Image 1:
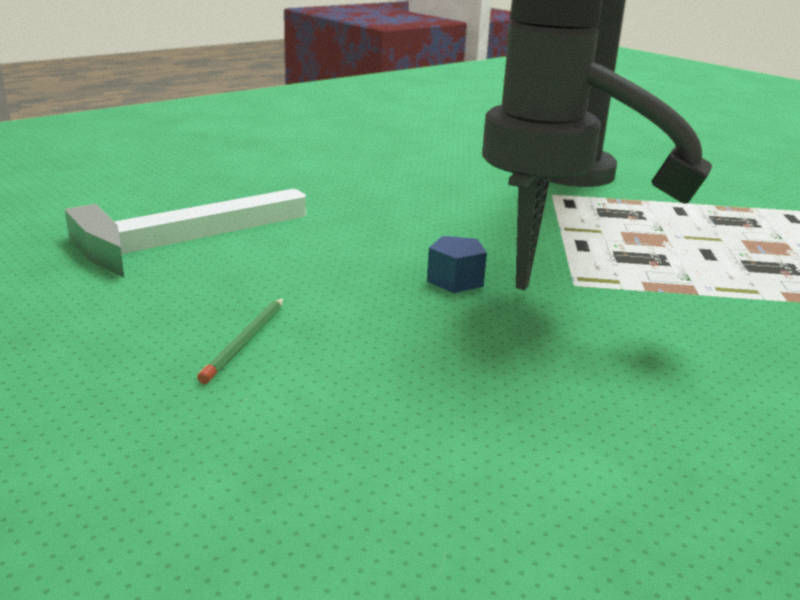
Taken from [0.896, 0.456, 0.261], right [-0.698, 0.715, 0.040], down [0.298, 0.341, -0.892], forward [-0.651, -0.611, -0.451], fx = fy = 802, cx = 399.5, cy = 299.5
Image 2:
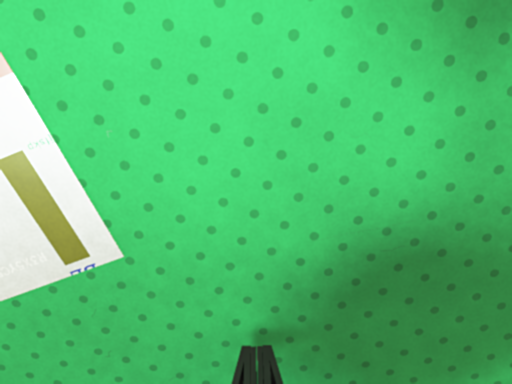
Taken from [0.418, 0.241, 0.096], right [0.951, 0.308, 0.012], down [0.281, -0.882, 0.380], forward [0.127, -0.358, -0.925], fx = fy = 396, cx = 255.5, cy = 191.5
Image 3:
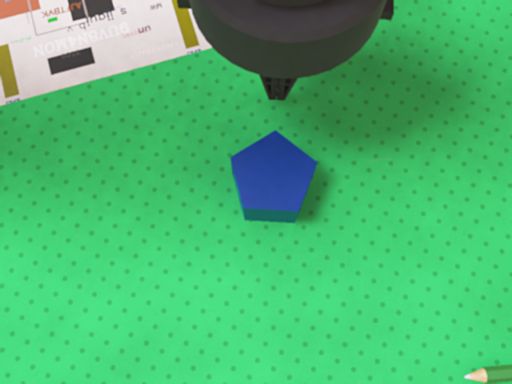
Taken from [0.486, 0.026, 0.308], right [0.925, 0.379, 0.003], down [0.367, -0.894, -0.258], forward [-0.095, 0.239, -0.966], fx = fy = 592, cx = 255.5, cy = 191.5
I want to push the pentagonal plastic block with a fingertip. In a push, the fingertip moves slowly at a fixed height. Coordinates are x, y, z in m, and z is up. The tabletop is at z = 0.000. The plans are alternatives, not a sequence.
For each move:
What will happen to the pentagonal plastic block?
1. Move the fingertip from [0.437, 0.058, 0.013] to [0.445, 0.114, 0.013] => It slides, and turns clockwise by about 35° (seen from above).
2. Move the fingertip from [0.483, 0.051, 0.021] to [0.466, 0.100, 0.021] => It slides along with almost no turn.
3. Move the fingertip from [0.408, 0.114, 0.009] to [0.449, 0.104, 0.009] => It slides, and turns counterclockwise by about 10° (seen from above).
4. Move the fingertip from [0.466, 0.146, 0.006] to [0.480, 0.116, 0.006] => It slides, and turns clockwise by about 30° (seen from above).
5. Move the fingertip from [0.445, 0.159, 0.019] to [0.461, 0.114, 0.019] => It slides along with almost no turn.
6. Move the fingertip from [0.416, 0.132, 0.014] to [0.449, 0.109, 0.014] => It slides, and turns counterclockwise by about 10° (seen from above).
